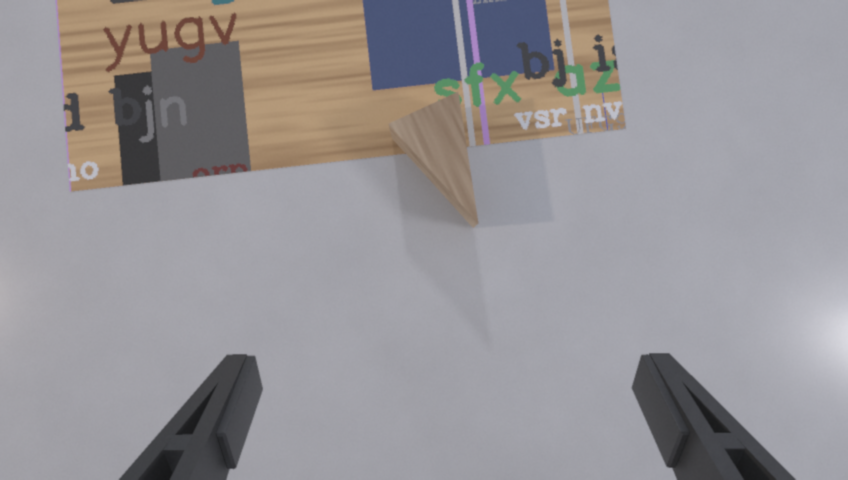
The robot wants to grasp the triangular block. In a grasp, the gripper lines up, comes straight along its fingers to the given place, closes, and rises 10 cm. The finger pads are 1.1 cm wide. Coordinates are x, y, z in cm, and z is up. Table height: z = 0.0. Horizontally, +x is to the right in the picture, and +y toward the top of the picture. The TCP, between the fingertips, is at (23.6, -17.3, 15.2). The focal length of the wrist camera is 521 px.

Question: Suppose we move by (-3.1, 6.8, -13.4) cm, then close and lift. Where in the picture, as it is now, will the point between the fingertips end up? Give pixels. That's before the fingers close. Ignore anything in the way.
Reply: (374, 183)

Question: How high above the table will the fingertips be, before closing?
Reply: 1.7 cm

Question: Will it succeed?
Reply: No.

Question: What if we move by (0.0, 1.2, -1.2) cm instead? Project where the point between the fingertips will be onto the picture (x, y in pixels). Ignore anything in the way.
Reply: (443, 314)

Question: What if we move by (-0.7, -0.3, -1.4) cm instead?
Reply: (420, 370)

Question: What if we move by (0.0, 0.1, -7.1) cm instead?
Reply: (439, 332)

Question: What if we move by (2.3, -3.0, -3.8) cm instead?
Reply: (517, 445)
